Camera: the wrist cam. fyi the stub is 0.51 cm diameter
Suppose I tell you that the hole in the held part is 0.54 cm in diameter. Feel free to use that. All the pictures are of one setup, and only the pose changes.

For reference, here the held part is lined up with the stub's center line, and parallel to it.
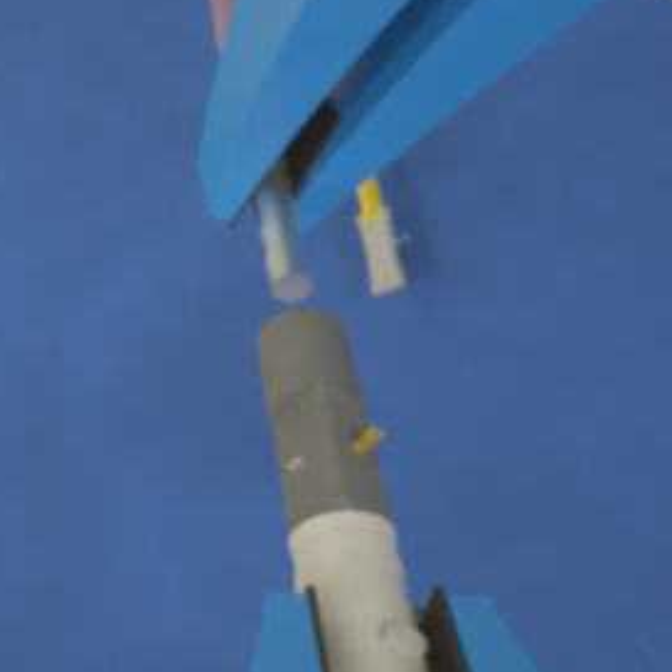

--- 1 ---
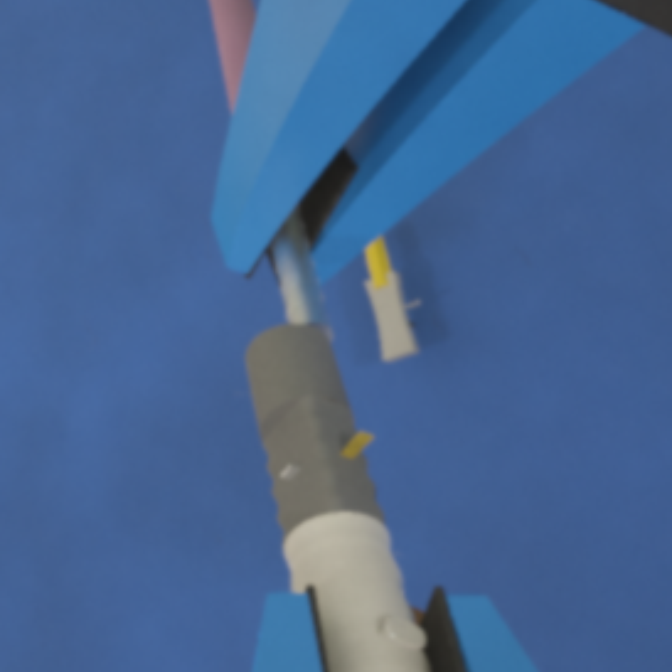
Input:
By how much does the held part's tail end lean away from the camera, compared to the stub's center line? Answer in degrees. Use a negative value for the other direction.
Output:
1
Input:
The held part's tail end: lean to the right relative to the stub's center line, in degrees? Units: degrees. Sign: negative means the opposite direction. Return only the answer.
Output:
2
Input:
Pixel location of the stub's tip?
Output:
(312, 337)
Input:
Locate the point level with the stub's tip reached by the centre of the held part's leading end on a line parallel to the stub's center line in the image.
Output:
(284, 336)
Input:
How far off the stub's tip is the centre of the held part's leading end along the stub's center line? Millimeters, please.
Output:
2.9 mm

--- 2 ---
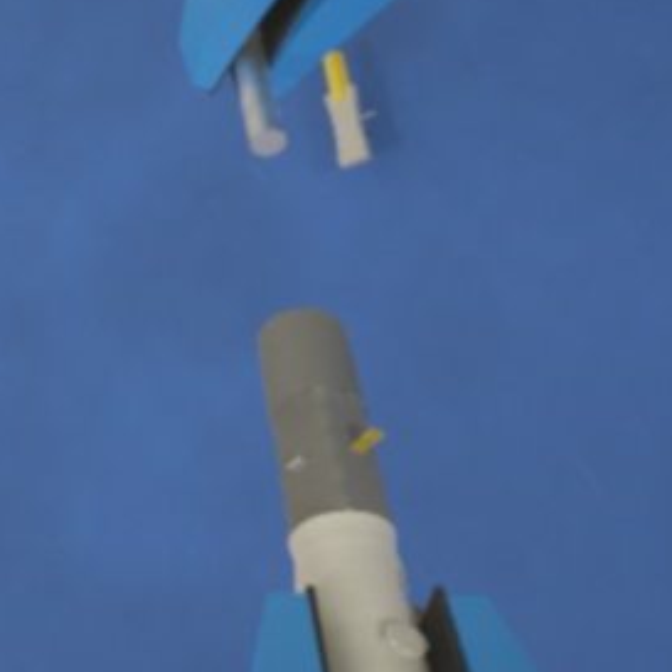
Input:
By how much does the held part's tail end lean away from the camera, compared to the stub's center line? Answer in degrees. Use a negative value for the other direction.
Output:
-6
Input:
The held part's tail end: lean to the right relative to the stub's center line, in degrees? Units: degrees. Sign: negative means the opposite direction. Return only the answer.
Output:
-1
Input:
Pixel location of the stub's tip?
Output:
(268, 142)
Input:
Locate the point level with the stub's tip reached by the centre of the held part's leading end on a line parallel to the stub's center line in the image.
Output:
(263, 161)
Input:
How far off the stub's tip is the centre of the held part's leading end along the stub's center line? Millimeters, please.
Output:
30.2 mm

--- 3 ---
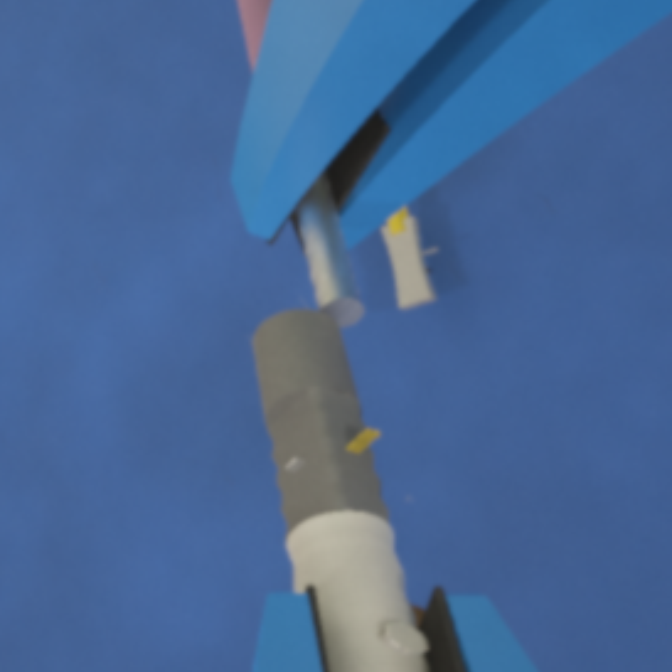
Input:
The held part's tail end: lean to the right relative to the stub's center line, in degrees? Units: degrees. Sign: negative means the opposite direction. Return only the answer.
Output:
1
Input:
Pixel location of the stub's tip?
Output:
(341, 312)
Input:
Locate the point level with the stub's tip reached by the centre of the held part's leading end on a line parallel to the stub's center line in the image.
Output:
(296, 335)
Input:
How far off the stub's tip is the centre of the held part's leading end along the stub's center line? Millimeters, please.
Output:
0.2 mm

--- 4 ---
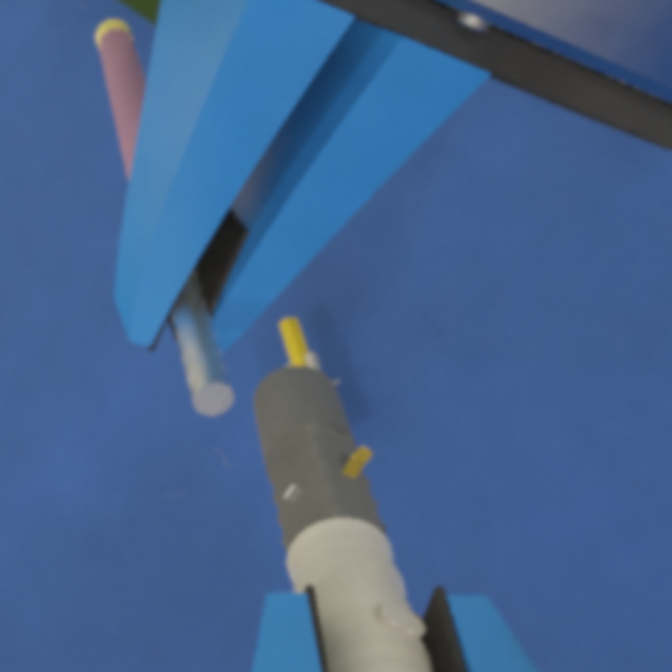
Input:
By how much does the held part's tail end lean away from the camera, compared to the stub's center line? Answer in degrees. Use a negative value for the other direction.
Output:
-6
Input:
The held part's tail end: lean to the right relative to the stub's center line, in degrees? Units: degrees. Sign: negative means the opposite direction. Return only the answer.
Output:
-4
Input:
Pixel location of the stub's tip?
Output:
(213, 399)
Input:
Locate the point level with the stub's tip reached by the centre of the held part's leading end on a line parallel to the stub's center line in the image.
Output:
(293, 395)
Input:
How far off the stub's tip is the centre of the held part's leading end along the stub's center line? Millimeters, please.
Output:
0.8 mm

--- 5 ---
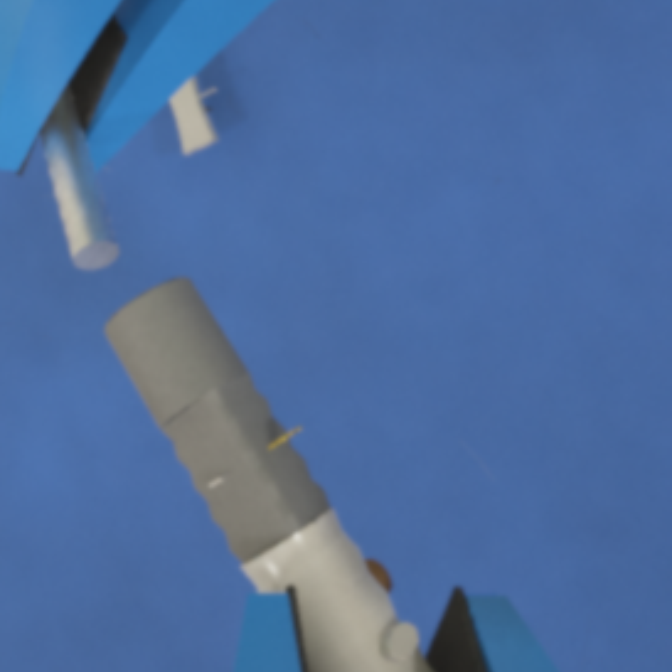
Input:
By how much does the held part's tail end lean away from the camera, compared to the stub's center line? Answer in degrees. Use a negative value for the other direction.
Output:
16
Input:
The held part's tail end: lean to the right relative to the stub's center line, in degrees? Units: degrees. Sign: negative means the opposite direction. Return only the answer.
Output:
14
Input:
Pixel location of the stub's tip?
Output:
(96, 255)
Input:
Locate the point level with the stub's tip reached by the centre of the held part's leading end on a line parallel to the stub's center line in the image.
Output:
(130, 251)
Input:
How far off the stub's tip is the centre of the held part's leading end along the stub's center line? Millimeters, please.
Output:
6.8 mm

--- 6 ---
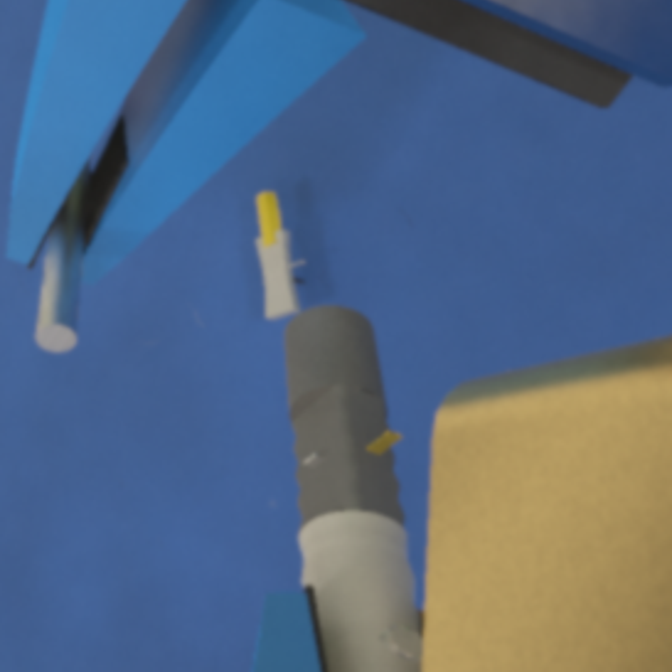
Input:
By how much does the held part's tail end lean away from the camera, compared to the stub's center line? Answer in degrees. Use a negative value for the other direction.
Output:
1
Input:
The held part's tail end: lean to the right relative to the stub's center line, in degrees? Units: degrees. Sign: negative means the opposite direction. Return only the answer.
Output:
-3
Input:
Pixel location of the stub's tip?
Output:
(56, 338)
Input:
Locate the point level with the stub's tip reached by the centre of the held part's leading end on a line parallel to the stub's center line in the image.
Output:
(326, 320)
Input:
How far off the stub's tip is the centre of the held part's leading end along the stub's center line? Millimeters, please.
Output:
2.1 mm

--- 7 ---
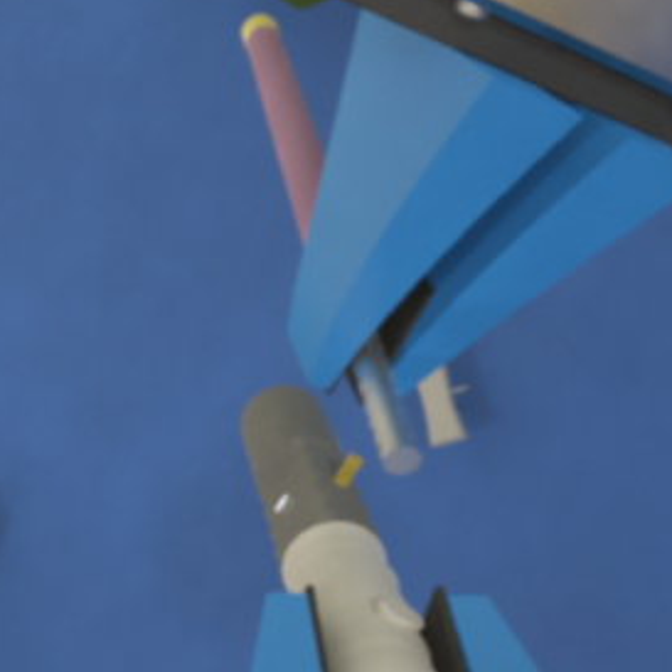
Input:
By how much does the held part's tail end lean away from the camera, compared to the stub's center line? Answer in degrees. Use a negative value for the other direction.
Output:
-13
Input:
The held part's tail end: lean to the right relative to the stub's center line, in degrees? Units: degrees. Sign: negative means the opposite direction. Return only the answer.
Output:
6
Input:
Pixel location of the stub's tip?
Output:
(402, 461)
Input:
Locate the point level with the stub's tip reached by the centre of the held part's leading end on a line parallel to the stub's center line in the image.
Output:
(280, 413)
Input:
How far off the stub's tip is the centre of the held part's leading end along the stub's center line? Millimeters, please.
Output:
1.4 mm
